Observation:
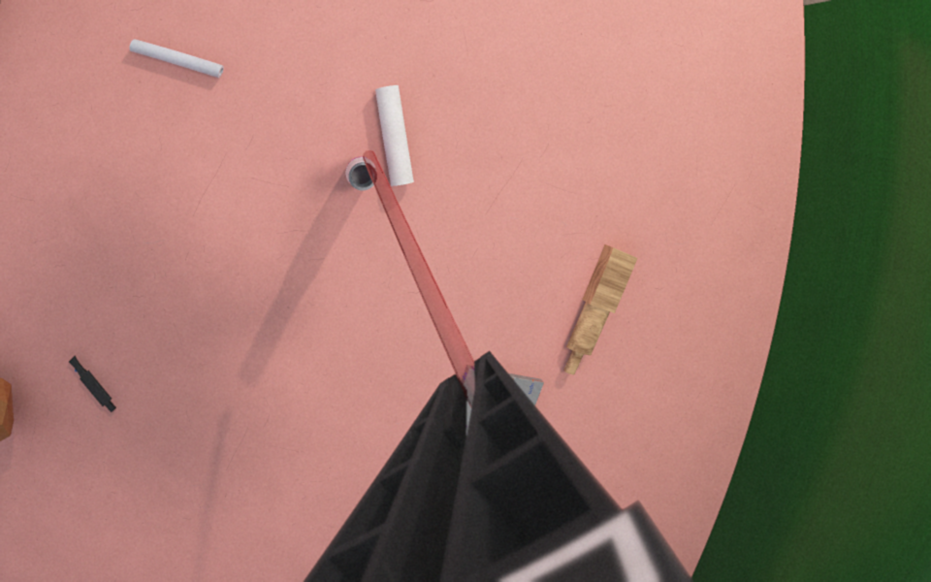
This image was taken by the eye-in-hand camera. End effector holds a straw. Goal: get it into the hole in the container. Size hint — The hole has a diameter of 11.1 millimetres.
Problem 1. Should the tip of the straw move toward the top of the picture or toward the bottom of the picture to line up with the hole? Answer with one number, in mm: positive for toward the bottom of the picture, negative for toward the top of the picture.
+10

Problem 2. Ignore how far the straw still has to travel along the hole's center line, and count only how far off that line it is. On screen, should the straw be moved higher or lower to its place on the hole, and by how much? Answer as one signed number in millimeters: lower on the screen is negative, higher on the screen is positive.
-10 mm

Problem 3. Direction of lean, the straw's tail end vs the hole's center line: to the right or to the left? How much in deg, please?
Right, 9°

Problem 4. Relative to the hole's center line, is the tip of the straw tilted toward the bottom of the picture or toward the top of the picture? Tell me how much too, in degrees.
Up, 25°

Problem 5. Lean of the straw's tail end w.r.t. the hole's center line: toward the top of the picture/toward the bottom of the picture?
Down

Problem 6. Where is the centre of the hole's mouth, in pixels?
(362, 176)

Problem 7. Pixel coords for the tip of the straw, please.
(369, 156)

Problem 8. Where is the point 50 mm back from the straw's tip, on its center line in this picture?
(395, 216)

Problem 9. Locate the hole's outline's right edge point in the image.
(374, 175)

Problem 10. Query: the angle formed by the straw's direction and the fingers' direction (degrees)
38°

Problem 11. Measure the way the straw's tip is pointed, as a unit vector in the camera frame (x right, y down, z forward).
[-0.34, -0.64, 0.69]

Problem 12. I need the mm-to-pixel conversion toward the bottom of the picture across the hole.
2.1

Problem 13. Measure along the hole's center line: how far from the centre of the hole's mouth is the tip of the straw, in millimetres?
Hard to tell when looking along the axis: roughly 16 to 41 mm. A look from the side would help.

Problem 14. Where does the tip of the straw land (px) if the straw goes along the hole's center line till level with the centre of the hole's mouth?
(367, 155)
